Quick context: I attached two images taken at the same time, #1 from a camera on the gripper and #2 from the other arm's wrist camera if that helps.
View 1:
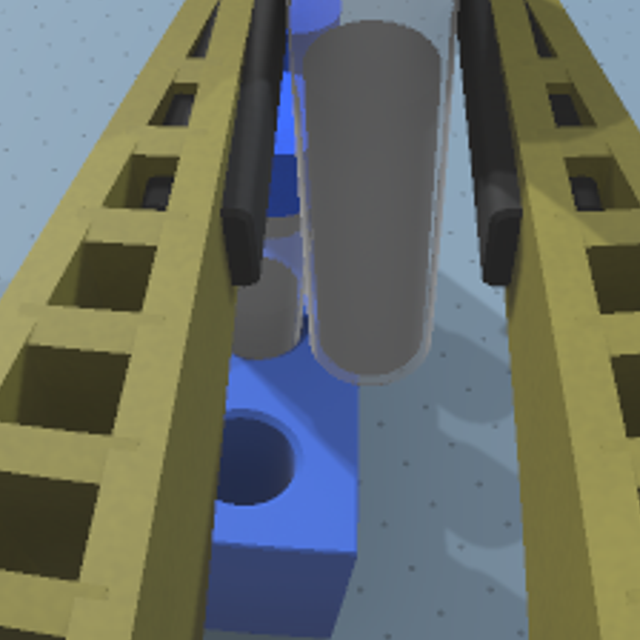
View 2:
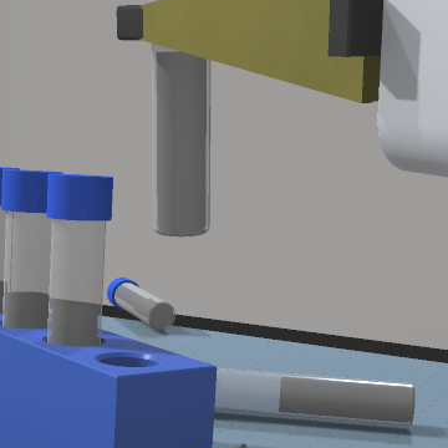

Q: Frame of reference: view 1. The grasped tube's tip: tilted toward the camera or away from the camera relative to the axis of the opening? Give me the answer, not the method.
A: away
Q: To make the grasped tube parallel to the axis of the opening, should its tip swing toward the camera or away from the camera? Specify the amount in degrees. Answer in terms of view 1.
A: toward, 5°
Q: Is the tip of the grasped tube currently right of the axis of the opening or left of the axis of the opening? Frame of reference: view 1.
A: right
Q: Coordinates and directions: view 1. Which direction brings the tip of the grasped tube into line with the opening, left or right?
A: left
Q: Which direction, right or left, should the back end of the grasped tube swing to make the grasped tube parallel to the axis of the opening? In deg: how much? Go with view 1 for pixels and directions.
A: right, 7°
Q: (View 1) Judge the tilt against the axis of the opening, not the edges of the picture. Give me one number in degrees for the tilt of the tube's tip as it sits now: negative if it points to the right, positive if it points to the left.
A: -7°
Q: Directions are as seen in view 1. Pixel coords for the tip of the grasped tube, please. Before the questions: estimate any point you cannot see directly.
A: (370, 338)
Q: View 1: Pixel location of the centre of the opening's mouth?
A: (242, 457)
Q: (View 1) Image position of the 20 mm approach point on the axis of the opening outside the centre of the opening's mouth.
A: (246, 401)
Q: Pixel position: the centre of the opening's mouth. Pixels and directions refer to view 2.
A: (128, 359)
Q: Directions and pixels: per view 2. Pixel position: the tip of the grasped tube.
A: (181, 231)
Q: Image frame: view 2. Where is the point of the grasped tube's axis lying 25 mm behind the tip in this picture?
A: (181, 154)
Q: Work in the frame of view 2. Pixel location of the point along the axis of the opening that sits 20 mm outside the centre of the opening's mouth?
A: (131, 297)
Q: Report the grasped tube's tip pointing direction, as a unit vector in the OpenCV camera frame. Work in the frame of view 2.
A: [0.01, 0.97, 0.25]
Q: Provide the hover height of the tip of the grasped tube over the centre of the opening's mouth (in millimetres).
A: 41.2 mm
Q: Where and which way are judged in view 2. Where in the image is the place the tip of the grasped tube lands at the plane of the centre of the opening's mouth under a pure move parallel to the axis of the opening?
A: (174, 355)
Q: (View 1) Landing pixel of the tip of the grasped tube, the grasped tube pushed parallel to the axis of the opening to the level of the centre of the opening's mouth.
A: (341, 466)
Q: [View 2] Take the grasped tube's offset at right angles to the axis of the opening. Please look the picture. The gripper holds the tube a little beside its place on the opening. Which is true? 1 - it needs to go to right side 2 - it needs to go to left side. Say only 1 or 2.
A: 2
